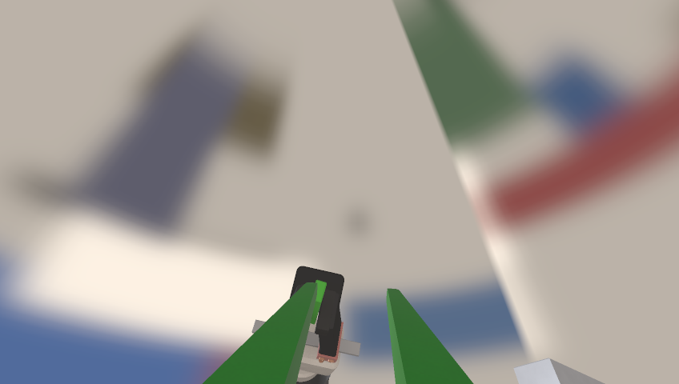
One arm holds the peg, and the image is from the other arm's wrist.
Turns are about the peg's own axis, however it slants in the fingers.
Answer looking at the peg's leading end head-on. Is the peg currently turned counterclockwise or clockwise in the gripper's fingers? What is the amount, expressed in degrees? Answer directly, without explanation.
clockwise, 4.4 degrees
